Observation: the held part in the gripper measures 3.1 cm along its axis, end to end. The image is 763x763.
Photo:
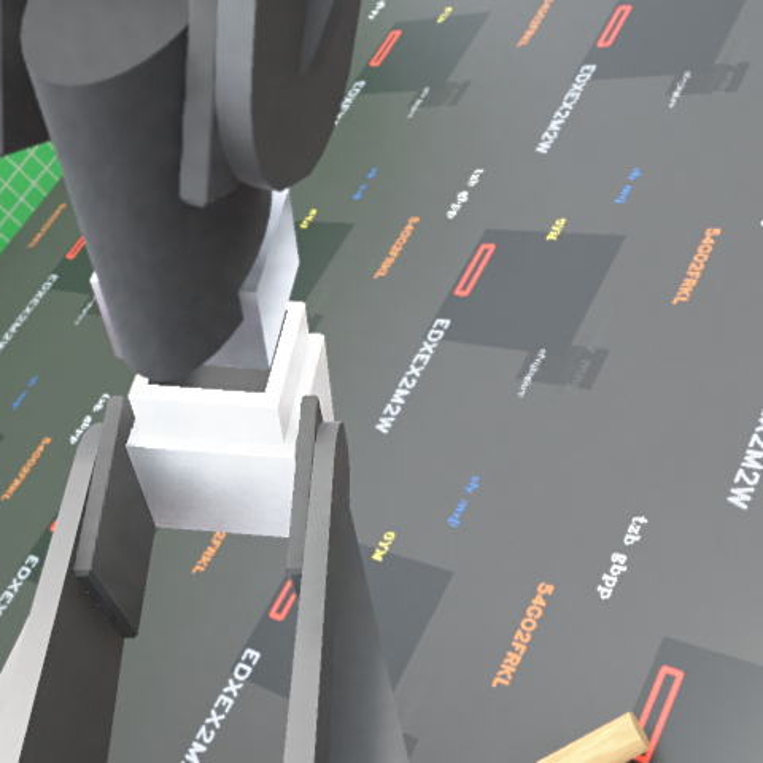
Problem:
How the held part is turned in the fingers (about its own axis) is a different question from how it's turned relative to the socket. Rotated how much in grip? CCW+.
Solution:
+11°
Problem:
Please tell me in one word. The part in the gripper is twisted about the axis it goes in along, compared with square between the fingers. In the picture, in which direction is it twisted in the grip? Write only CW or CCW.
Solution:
CCW
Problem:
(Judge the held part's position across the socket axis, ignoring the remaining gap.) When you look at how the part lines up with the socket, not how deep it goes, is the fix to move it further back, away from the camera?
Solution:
Yes
